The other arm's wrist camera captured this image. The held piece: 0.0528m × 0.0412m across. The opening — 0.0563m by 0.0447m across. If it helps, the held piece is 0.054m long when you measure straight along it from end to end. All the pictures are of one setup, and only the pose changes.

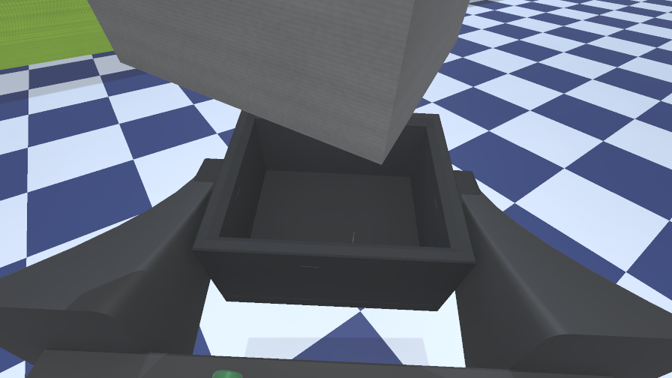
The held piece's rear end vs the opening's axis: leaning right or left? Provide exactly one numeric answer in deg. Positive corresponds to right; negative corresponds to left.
0.0

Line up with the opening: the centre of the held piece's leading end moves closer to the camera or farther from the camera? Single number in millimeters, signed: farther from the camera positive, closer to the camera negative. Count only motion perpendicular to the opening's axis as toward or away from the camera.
-1.1

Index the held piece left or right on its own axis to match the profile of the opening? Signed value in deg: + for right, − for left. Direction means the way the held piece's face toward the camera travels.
25.7
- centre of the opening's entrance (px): (338, 168)
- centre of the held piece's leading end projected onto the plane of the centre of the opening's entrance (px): (307, 165)
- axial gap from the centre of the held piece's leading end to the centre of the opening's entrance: 33.1 mm

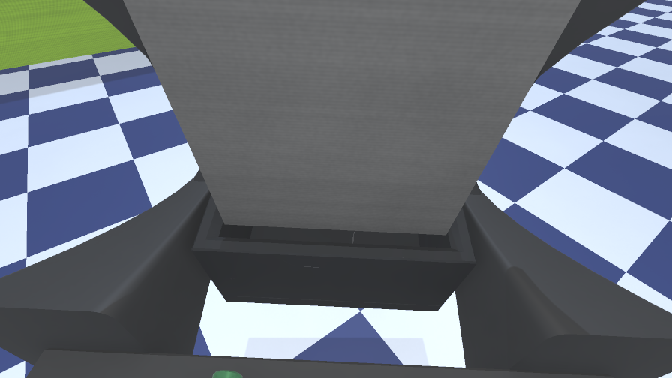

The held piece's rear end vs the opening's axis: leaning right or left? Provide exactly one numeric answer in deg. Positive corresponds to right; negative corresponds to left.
0.0

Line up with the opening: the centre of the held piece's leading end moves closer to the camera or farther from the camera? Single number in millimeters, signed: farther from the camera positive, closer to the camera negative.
0.0

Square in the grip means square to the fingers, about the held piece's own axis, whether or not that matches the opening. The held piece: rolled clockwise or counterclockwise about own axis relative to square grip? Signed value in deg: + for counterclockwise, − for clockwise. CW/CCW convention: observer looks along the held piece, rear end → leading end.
0.0

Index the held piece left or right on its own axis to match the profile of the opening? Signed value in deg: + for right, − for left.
0.0
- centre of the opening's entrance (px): (338, 168)
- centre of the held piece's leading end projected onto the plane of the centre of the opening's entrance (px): (338, 168)
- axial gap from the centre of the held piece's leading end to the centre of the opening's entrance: 0.3 mm

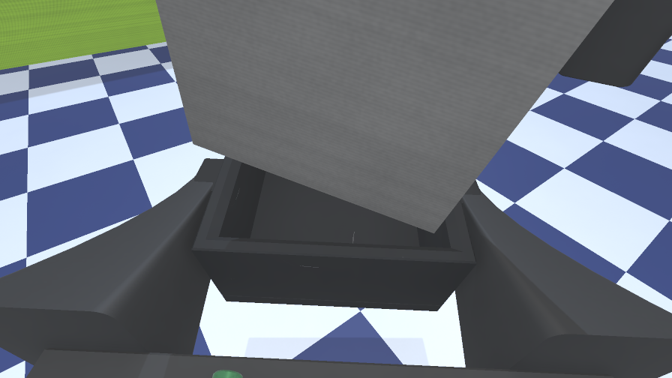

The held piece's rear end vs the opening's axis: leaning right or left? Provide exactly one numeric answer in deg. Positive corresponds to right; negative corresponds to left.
7.4

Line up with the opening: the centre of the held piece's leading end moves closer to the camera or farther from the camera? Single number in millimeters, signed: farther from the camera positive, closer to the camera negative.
0.2

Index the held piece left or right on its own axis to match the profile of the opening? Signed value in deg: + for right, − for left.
16.5
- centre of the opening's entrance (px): (338, 168)
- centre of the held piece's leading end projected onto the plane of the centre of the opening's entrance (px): (338, 169)
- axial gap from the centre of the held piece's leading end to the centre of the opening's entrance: 14.4 mm

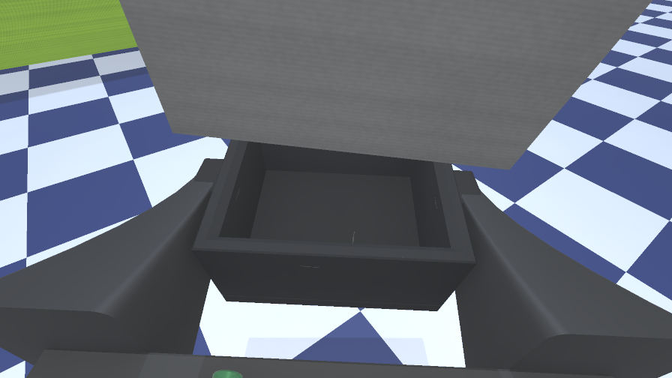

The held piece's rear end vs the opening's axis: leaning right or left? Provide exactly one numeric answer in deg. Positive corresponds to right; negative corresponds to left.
4.9

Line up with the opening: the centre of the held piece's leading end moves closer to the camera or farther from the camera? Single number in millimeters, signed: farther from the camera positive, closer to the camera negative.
4.5

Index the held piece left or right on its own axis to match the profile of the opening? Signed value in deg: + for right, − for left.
0.1
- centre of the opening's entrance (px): (338, 168)
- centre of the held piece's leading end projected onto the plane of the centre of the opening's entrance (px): (342, 180)
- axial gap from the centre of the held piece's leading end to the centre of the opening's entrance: 31.5 mm

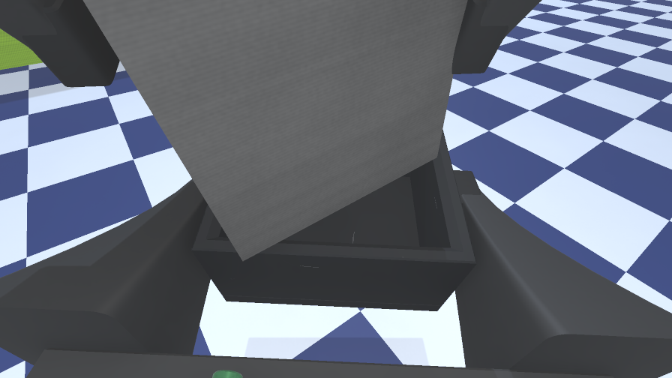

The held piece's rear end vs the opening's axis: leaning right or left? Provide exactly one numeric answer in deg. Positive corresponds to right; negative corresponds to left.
-6.5

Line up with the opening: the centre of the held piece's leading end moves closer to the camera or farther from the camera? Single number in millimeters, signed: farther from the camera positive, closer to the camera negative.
-0.5

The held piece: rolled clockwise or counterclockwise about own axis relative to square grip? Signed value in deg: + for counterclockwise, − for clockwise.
25.2

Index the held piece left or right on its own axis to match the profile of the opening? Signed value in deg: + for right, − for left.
-33.5
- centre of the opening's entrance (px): (338, 168)
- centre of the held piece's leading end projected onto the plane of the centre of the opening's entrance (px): (309, 167)
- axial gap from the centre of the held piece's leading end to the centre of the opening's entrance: 4.1 mm

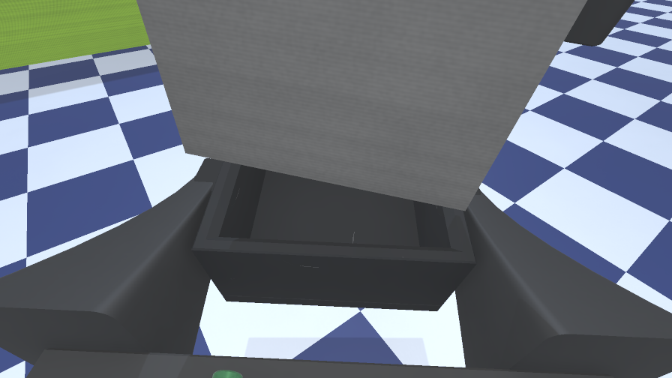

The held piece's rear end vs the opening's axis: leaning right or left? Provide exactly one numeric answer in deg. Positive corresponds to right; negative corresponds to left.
3.2

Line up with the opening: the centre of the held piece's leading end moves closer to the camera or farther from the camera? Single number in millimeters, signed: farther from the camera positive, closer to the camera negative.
2.8

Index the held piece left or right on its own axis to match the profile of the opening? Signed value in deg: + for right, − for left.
9.6
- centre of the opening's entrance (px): (338, 168)
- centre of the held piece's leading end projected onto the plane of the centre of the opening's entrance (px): (338, 176)
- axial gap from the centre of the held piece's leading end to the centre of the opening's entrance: 18.8 mm
